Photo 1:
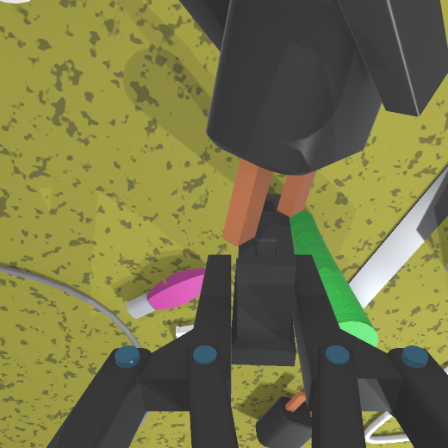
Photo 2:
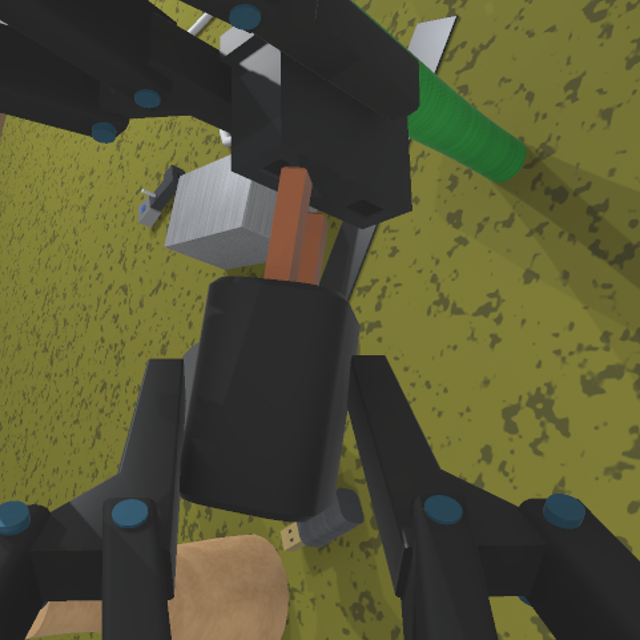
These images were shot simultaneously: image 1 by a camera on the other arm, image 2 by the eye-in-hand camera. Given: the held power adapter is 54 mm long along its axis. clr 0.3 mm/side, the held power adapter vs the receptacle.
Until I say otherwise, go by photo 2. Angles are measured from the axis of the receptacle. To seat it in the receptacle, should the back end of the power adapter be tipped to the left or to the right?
right
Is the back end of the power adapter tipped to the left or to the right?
left
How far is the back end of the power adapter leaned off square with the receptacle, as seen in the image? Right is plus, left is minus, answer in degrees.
-10°
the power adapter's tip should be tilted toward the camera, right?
no
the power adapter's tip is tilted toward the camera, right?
yes
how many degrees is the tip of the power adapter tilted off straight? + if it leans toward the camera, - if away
+7°
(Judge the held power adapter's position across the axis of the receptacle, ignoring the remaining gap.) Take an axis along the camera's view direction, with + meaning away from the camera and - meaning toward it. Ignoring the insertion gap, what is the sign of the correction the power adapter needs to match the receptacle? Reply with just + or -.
+
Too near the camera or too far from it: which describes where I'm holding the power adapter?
Too near the camera.
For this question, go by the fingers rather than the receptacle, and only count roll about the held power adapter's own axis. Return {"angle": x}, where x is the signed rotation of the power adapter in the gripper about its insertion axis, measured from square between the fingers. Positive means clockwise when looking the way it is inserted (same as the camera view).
{"angle": -15}
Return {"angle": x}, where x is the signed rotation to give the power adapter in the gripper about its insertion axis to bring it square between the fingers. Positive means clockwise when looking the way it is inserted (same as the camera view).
{"angle": 15}
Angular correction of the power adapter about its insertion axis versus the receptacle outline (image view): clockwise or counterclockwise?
counterclockwise
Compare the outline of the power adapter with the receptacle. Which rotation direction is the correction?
Counterclockwise
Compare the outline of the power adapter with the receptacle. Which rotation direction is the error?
Clockwise
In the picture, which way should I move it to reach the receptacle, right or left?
right
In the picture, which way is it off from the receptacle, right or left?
left
